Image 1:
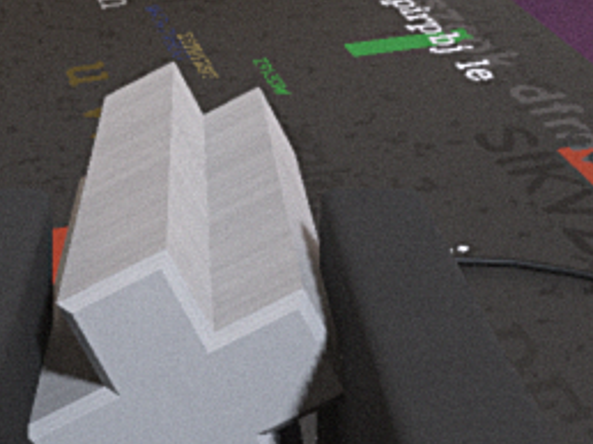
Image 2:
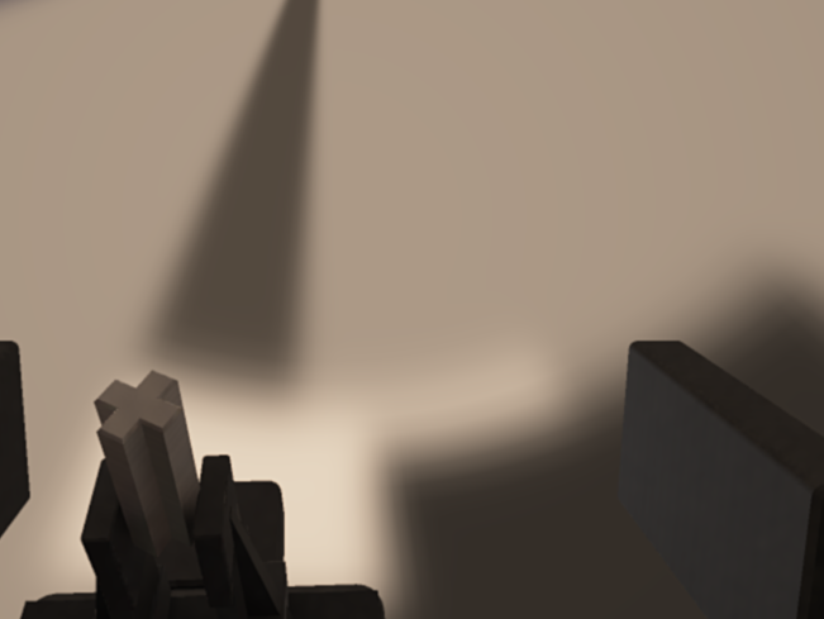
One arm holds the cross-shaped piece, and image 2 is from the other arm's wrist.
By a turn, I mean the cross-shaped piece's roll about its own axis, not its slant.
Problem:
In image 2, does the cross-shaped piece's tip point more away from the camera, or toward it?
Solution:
Toward
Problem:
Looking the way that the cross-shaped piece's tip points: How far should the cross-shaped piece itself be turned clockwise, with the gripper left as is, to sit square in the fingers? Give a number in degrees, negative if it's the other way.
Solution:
+28
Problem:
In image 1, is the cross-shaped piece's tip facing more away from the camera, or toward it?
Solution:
Away
